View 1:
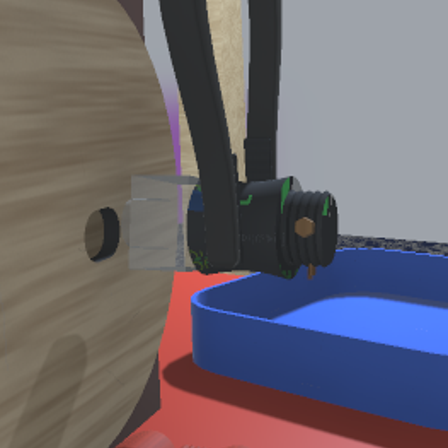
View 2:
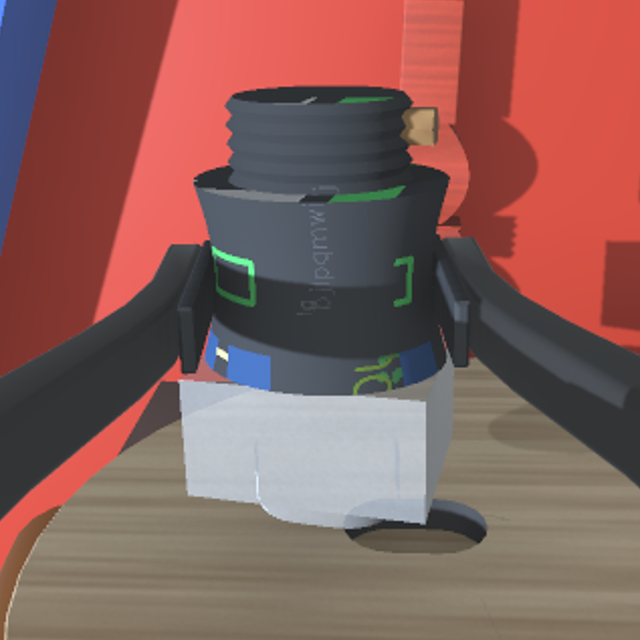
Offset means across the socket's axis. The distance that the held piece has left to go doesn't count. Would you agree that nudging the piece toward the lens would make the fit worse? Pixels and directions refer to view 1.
No
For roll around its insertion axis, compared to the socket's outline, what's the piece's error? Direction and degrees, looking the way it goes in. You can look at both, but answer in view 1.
Clockwise 10°
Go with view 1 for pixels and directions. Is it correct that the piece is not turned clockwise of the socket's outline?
No
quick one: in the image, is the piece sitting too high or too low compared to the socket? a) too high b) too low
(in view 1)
a
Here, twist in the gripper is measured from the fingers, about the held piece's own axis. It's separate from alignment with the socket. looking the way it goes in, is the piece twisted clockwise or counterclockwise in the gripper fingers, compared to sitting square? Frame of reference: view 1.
clockwise
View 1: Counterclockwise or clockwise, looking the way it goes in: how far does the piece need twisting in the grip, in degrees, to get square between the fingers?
counterclockwise, 15 degrees
